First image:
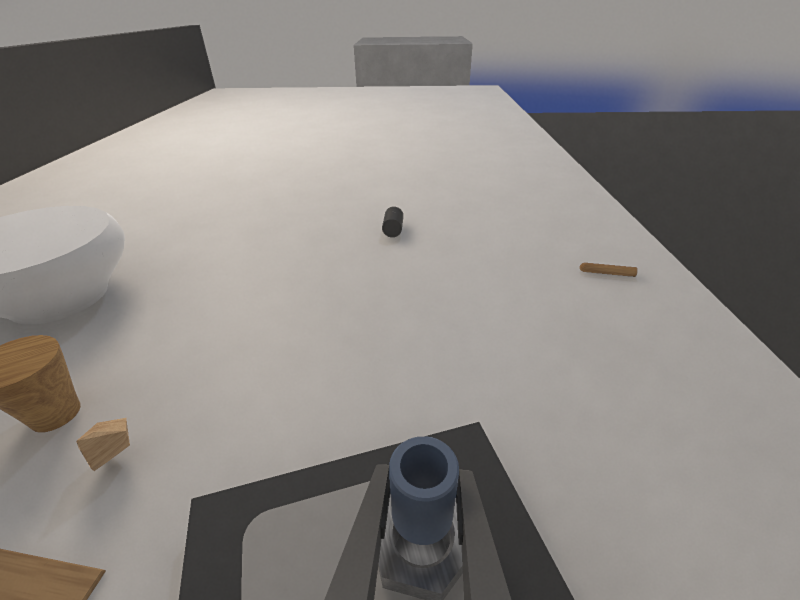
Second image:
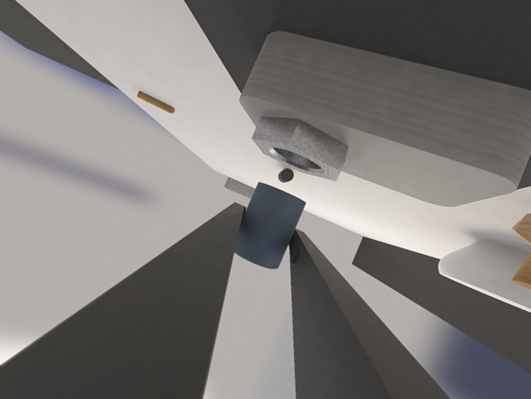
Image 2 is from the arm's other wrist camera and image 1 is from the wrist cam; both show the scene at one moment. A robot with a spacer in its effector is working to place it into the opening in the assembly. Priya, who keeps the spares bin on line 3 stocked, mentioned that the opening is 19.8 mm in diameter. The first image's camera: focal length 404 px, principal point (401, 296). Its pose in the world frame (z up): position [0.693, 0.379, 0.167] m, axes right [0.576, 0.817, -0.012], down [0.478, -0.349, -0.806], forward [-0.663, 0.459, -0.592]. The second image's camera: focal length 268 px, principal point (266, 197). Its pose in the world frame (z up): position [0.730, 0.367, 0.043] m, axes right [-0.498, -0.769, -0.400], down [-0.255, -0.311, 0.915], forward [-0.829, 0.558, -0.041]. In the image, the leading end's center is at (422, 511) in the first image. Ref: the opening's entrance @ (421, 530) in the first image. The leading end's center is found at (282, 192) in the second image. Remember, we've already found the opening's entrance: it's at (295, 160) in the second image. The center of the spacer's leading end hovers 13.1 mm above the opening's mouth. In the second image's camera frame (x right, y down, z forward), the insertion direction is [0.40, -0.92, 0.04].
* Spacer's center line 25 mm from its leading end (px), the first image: (423, 468)
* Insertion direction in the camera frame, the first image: [0.01, 0.81, 0.59]
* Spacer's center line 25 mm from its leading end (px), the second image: (255, 254)
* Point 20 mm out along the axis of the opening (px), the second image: (274, 209)
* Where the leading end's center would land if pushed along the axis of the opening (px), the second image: (295, 160)
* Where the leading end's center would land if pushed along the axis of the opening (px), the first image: (421, 530)
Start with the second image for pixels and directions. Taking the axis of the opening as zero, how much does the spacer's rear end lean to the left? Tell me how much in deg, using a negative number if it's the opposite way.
0
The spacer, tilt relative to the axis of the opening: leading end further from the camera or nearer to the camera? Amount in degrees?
0°
